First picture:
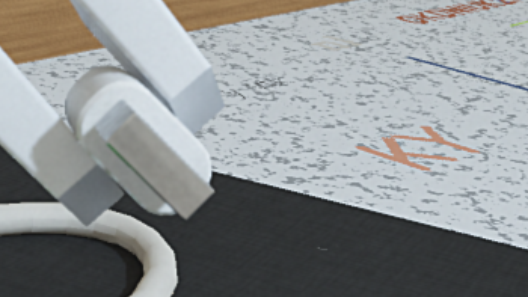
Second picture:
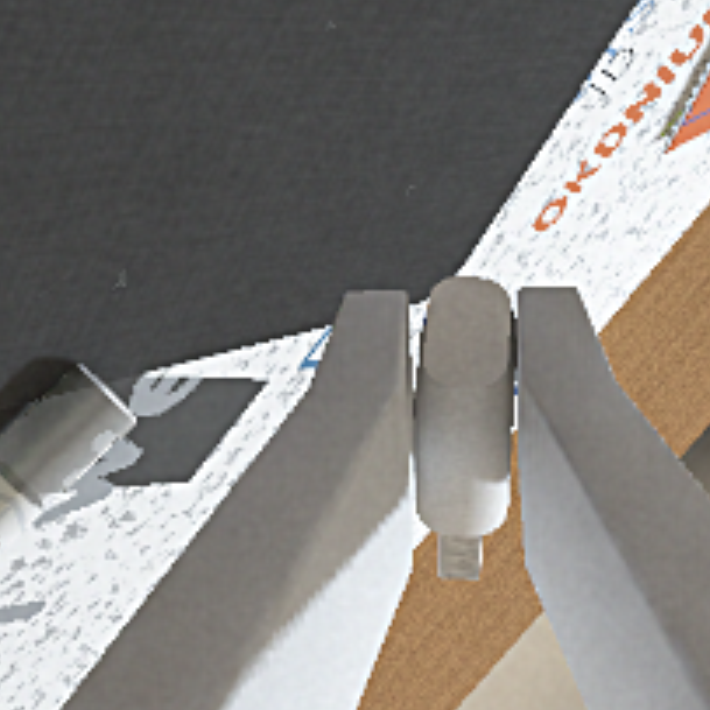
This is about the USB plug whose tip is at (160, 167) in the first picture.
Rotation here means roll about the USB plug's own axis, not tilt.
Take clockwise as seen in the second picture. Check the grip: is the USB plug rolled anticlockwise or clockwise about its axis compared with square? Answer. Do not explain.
Clockwise
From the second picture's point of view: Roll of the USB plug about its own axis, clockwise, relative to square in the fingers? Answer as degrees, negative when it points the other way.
+5
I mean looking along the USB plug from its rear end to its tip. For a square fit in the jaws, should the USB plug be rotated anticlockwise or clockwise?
Anticlockwise
